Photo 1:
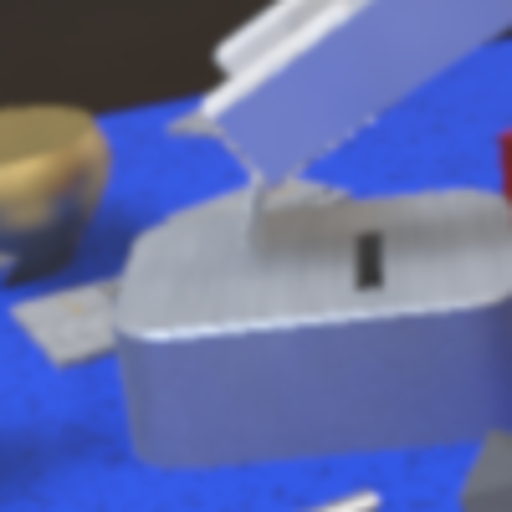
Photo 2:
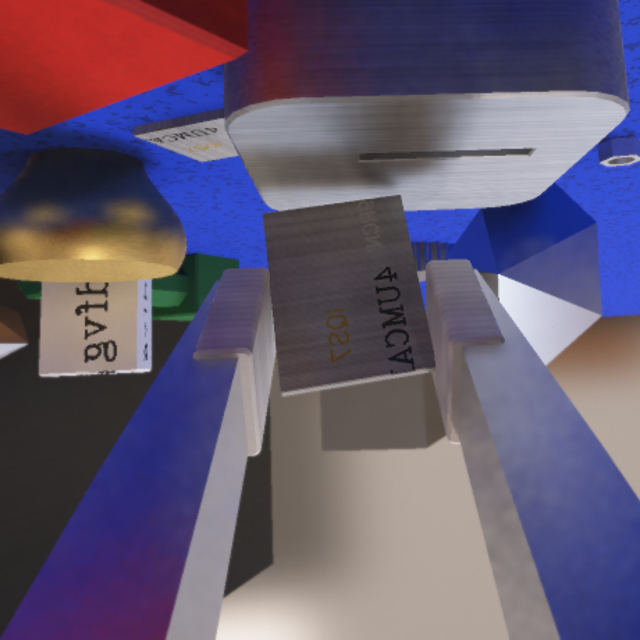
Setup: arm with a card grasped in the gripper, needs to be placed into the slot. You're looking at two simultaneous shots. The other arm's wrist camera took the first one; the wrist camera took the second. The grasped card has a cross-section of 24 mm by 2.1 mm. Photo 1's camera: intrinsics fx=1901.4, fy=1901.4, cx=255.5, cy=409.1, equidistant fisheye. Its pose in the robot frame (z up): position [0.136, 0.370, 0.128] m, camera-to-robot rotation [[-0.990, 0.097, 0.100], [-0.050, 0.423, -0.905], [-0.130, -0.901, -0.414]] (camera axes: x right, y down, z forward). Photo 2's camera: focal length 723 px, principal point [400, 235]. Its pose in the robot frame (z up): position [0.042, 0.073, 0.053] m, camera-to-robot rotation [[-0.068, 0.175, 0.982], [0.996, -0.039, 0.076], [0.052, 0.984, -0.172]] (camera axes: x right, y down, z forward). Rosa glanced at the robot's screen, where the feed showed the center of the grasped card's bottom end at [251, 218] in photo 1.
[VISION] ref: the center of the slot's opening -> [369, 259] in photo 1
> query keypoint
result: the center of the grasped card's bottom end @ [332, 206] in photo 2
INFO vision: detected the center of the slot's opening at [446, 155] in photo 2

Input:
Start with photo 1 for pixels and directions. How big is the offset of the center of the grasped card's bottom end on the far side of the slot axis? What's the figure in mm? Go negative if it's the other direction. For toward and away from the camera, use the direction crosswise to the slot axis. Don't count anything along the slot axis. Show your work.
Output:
Photo 1: leading end at [251, 218], slot at [369, 259]
Photo 2: leading end at [332, 206], slot at [446, 155]
Let g be the gap along the axis, d the offset away from photo 1's camera, and s the offset to the right in photo 1
s ≈ -18.1 mm
In photo 1 it looks 9.1 mm out along the axis: 0.94 g + 0.35 d + 0.01 s = 9.1
In photo 2 it looks -20.3 mm across the axis (right is positive): -1.0 d + 0.08 s = -20.3
Solving: g = 2.9 mm, d = 18.9 mm
Answer: +18.9
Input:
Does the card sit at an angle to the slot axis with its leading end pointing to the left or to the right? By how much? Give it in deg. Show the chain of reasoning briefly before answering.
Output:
Leading end at [251, 218]
10 mm back along its center line: [263, 164]
If it were straight, that would be at [243, 161]
The difference has a component of 19.7 px to the right
At about 6.07 px/mm, that's 19.7 / 6.07 = 3.2 mm
Its back end leans asin(3.2 / 10) = 19° that way, so its leading end points to the left
Answer: 19 degrees left
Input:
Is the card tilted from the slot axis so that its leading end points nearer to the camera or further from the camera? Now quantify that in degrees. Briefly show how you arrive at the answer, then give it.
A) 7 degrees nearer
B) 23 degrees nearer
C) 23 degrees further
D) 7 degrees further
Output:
If it were straight, the card would be seen about 71° from end-on
It's seen about 64° from end-on
Its back end leans 71 - 64 = 7° nearer to the camera, so its leading end points further from the camera
Answer: D
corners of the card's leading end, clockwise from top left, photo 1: [249, 187], [261, 189], [253, 251], [240, 248]
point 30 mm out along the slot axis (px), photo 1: [347, 77]
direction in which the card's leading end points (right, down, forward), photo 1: [-0.20, 0.83, 0.52]
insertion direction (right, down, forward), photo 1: [0.13, 0.90, 0.41]
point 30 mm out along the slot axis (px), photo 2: [459, 357]
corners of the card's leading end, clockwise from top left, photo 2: [262, 212], [400, 193], [400, 200], [264, 218]
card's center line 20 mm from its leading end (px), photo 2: [348, 310]
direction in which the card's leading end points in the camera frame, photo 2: [-0.18, -0.86, 0.48]
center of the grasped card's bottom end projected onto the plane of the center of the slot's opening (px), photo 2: [332, 189]
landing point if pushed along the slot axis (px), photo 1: [253, 234]
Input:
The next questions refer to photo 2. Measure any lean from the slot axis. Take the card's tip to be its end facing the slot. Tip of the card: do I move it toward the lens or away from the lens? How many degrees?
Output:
Toward the lens, 19°
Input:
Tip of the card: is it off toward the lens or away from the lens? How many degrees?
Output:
Away from the lens, 19°
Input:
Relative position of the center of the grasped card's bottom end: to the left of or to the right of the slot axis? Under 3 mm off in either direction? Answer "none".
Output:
left
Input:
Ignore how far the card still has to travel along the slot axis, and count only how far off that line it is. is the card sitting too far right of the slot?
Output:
no
